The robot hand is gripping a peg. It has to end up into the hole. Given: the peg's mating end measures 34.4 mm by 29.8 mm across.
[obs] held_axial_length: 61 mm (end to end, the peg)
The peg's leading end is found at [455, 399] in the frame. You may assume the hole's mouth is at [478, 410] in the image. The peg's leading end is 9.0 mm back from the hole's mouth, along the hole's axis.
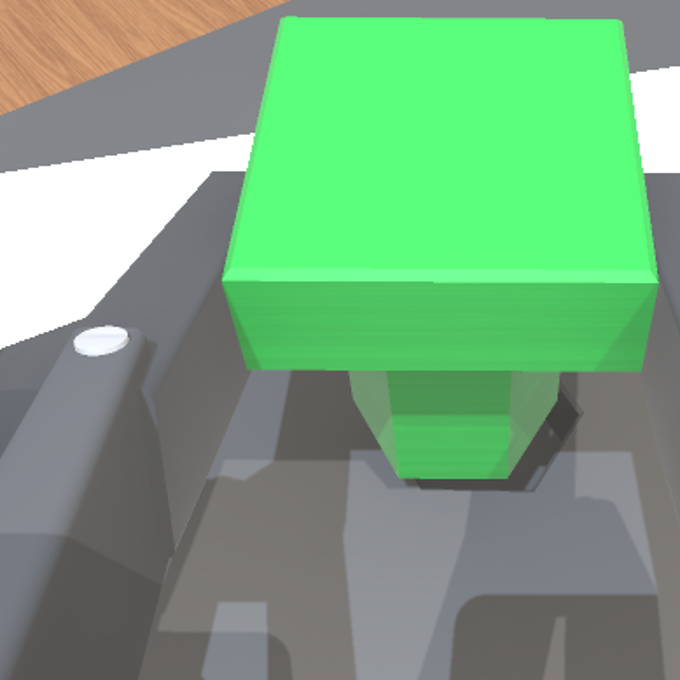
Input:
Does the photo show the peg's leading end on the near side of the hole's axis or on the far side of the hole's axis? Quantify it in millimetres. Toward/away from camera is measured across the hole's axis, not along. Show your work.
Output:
Tip at [455, 399], hole at [478, 410]
Gap along the axis ≈ 9.0 mm
Pushed straight in, it lands at [454, 430]
Its miss has a component of 20.5 px to the near side
Scale that way ≈ 4.72 px/mm
Offset = 20.5 / 4.72 = 4.3 mm
Final answer: 4.3 mm to the near side
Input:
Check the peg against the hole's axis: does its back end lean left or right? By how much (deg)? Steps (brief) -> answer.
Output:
Tip at [455, 399]
50 mm back along its center line: [448, 189]
If it were straight, that would be at [457, 178]
The difference has a component of 8.8 px left
At about 7.51 px/mm, that's 8.8 / 7.51 = 1.2 mm
Its back end leans asin(1.2 / 50) = 1° that way, so its tip points right
Final answer: 1 deg left
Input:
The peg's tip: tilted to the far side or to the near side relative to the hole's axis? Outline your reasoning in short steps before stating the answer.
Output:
If it were straight, the peg would be seen about 36° from end-on
It's seen about 34° from end-on
Its back end leans 36 - 34 = 2° to the near side, so its tip points to the far side
Final answer: Far side
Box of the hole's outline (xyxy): [382, 341, 573, 487]
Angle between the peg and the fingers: 65 deg
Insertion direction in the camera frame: [-0.03, 0.70, 0.72]
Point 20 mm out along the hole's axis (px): [481, 338]
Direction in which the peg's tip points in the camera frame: [-0.01, 0.66, 0.75]
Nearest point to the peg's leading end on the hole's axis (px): [479, 379]
